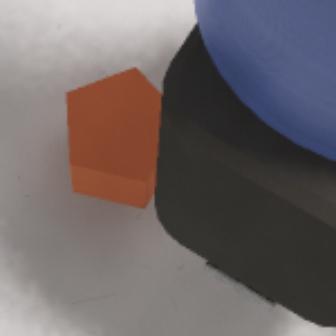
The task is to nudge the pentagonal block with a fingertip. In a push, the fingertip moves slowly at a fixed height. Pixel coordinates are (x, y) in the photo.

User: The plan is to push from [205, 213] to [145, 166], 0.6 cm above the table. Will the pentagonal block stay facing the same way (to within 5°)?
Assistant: Yes.
